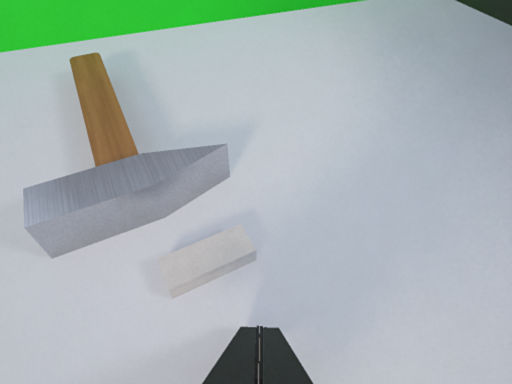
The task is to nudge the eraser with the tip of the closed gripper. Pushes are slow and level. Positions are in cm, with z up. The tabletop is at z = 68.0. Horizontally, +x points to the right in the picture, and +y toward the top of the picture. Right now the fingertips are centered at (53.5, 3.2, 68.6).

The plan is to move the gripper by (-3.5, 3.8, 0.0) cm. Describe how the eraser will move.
It slides, and turns clockwise by about 30° (seen from above).

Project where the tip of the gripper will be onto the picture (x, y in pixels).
(197, 264)

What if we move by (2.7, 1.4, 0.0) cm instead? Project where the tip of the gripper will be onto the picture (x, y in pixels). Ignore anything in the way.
(312, 305)

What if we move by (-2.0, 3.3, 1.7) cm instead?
(220, 255)
